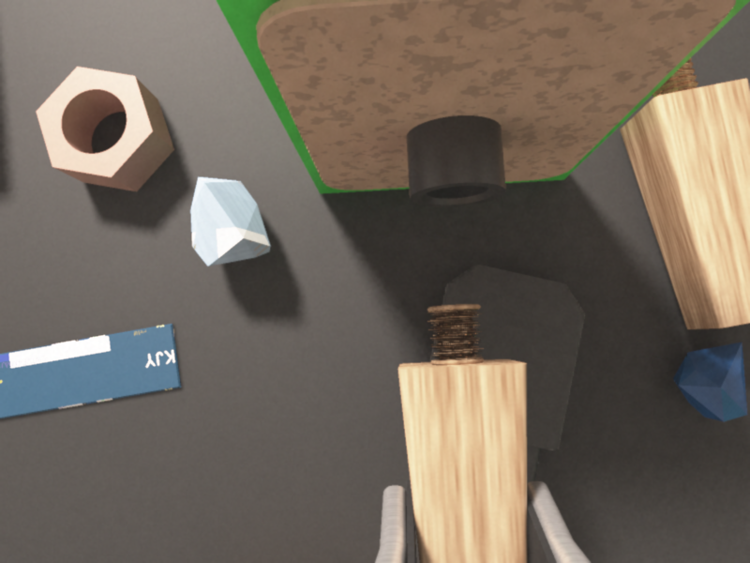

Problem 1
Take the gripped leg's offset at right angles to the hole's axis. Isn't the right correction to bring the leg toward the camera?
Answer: Yes
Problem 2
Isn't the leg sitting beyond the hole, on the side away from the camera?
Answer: Yes
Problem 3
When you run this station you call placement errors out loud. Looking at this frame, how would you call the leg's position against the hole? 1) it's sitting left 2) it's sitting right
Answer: 1
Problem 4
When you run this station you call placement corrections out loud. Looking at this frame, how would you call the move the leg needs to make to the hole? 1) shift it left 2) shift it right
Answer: 2
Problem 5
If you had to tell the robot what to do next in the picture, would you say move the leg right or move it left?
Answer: I'd say move it right.
